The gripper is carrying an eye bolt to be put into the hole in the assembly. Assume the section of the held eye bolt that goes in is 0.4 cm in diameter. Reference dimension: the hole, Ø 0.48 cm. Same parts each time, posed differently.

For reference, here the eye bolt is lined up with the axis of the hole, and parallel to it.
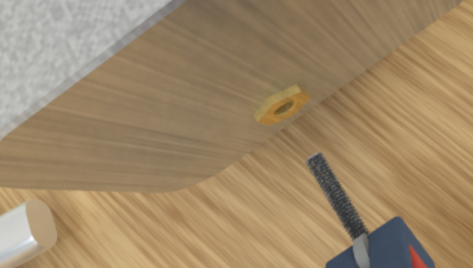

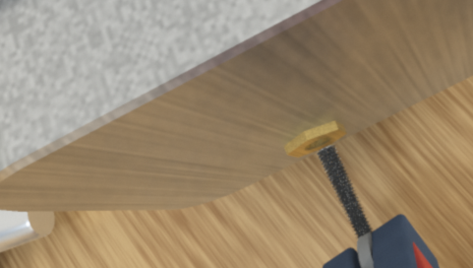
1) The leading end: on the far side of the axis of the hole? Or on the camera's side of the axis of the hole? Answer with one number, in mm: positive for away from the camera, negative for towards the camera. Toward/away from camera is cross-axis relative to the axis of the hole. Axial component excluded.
3.3
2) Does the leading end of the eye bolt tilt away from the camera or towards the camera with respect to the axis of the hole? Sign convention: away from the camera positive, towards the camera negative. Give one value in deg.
-4
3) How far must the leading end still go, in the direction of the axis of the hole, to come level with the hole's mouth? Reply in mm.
0.7 mm

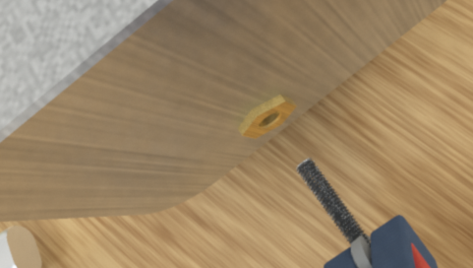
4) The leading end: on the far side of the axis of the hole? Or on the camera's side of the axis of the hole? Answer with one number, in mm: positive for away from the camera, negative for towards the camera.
3.1
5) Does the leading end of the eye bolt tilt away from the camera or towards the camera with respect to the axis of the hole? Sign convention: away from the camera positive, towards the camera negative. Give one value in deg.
-1
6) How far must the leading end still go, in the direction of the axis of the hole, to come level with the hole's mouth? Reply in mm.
10.0 mm

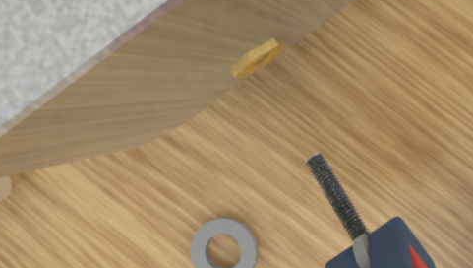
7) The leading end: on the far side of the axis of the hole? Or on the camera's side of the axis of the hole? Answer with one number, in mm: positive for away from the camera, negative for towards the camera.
0.6
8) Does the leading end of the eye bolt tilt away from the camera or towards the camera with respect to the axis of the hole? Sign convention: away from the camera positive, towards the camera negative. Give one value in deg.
14
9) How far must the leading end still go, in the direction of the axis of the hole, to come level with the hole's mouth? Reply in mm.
21.0 mm

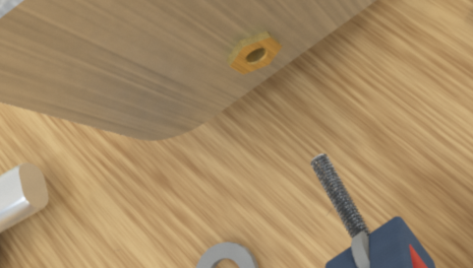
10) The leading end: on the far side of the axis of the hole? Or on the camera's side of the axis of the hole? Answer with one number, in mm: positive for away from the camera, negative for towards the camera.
3.0
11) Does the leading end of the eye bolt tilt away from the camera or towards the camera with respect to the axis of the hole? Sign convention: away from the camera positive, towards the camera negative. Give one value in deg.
5
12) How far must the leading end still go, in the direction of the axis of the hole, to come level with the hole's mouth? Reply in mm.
25.5 mm

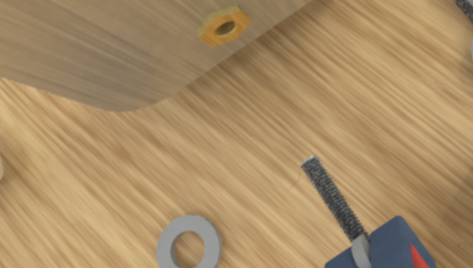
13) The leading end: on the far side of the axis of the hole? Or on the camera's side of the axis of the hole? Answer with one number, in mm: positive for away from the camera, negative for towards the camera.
-0.8
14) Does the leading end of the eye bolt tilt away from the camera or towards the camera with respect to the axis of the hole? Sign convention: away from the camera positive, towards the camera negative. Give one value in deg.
1
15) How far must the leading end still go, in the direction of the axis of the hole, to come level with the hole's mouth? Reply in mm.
34.4 mm

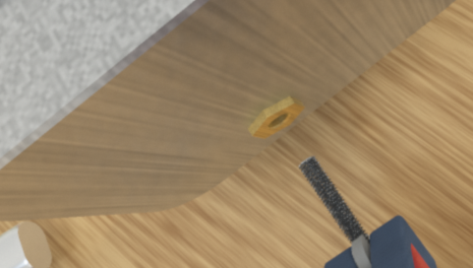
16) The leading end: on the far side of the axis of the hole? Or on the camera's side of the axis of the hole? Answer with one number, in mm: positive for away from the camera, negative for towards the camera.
-0.3
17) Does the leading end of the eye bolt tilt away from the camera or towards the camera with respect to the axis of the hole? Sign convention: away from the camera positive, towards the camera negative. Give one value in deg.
0
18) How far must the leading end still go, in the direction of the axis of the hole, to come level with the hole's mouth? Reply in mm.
9.9 mm

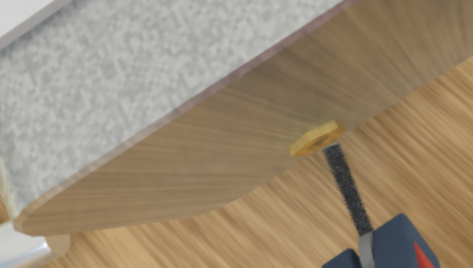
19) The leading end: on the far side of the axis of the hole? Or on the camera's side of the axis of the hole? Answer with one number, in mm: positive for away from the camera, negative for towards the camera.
-2.2
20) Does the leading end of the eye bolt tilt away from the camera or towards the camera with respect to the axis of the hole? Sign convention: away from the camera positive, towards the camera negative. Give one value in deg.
-3
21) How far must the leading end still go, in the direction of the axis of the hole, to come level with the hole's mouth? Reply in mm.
2.0 mm
